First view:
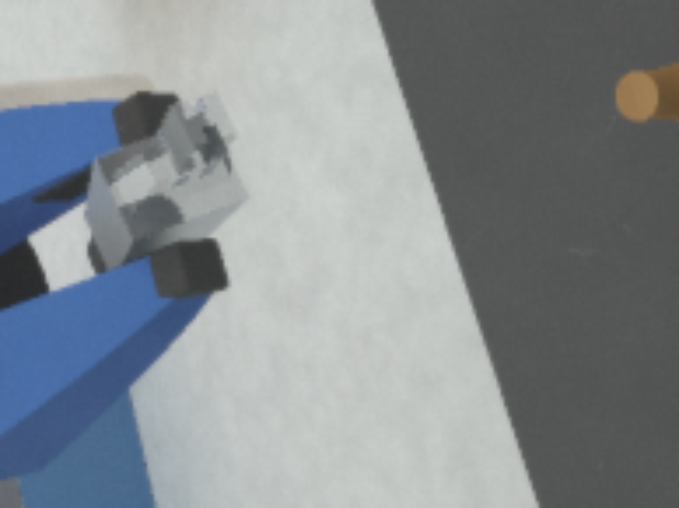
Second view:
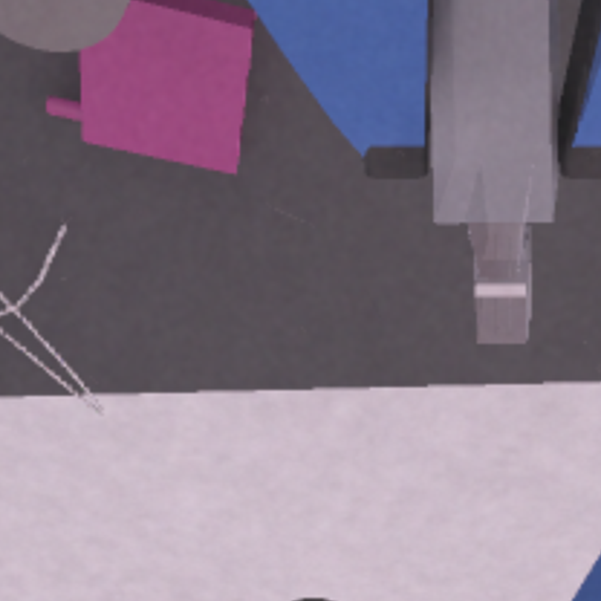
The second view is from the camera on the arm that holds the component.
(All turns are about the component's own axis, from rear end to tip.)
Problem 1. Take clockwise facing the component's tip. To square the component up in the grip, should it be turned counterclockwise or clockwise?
clockwise
